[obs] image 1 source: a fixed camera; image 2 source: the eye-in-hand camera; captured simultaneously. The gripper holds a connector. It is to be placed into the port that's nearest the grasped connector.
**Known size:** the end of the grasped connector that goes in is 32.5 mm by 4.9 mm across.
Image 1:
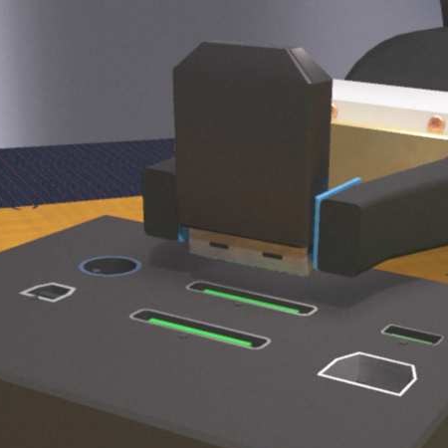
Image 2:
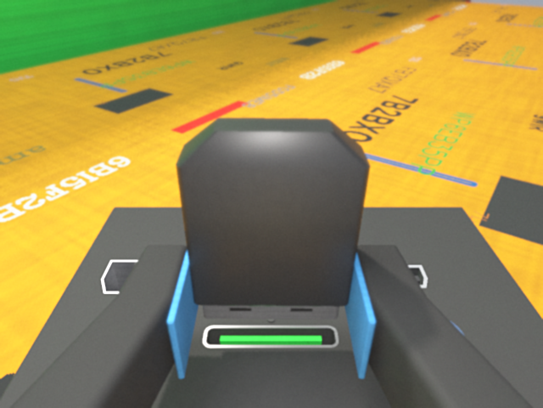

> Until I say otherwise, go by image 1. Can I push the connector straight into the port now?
Yes. It's lined up and straight, so push it straight in.
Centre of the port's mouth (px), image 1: (250, 297)
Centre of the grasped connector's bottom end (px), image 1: (250, 262)
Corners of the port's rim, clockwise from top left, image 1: (186, 287), (198, 281), (316, 308), (305, 315)
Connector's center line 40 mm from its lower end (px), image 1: (251, 85)
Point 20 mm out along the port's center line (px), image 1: (251, 216)
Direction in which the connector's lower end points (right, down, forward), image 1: [-0.04, 0.90, 0.43]
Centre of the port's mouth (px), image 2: (270, 336)
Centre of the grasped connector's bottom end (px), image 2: (270, 312)
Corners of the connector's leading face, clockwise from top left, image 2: (205, 303), (335, 304), (338, 320), (203, 319)
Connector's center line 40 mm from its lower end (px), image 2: (272, 166)
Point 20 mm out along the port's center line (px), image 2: (270, 278)
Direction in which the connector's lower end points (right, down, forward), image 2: [-0.01, 0.84, 0.54]
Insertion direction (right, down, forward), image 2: [0.00, 0.84, 0.54]
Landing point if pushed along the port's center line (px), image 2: (270, 336)
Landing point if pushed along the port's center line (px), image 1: (250, 297)
